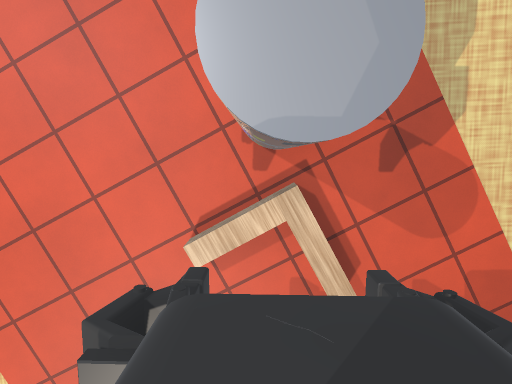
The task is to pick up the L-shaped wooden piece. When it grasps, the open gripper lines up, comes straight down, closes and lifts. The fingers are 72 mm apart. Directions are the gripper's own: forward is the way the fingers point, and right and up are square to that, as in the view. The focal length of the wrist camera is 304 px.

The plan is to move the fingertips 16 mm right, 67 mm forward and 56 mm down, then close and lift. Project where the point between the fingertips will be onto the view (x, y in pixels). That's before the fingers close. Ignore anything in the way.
[299, 322]

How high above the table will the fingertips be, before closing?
7 mm

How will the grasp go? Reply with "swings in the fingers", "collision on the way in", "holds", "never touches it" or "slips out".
never touches it

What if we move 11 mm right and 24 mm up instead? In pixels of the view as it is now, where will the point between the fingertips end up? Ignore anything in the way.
[311, 238]

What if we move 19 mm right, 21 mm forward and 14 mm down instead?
[319, 295]
